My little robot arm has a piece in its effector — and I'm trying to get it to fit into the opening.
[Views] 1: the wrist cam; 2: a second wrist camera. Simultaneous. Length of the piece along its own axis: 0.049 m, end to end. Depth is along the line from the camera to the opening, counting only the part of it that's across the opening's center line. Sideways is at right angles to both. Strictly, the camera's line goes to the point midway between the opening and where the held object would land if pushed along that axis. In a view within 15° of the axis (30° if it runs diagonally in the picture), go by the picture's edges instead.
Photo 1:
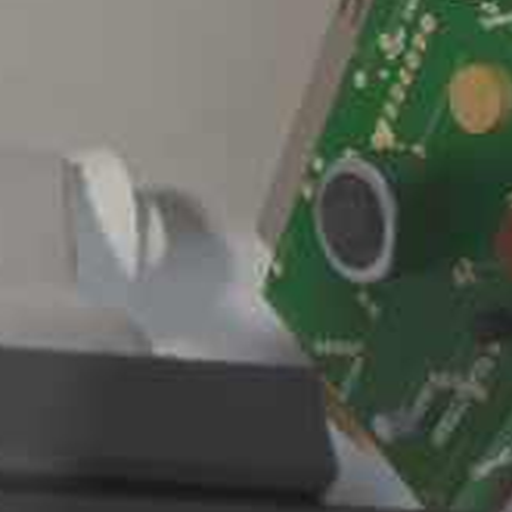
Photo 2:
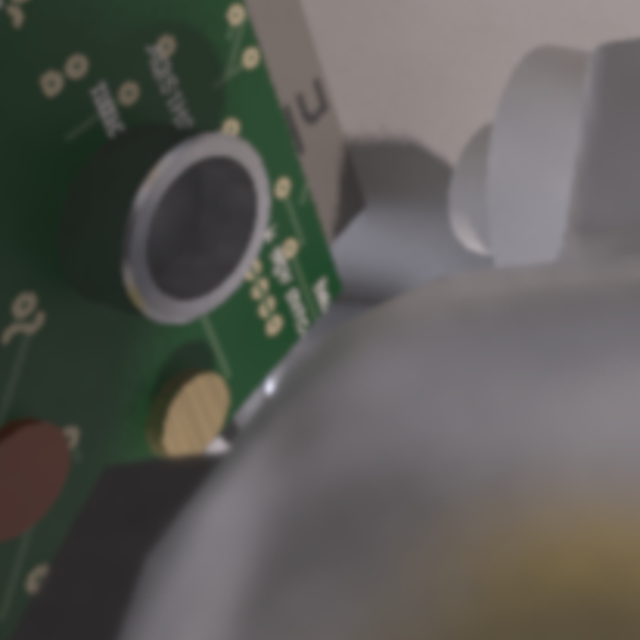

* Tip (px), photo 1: (141, 230)
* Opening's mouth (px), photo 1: (351, 221)
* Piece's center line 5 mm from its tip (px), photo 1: (103, 241)
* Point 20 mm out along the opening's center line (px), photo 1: (199, 252)
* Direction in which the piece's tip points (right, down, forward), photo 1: [0.89, -0.24, 0.39]
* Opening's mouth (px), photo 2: (205, 227)
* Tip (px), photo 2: (489, 182)
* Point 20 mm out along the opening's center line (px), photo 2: (412, 272)
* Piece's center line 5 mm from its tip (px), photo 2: (543, 196)
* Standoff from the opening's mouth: 23 mm
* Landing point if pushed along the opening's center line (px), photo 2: (258, 143)
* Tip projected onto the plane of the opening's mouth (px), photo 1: (309, 198)

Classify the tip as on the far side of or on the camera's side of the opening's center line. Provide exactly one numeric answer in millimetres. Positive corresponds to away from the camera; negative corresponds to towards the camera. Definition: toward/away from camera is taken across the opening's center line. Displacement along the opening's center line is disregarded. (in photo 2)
3

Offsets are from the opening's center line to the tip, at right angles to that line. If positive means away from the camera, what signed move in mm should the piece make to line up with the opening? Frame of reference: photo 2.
-3 mm

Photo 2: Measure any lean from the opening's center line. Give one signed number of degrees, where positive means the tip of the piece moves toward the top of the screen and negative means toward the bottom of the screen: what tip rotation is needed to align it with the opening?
-4

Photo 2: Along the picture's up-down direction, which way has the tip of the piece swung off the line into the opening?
Upward

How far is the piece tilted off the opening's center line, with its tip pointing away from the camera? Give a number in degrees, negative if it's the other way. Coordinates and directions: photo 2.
4

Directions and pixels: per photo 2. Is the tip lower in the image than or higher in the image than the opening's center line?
Higher

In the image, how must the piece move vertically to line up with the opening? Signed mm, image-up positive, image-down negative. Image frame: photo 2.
-7 mm
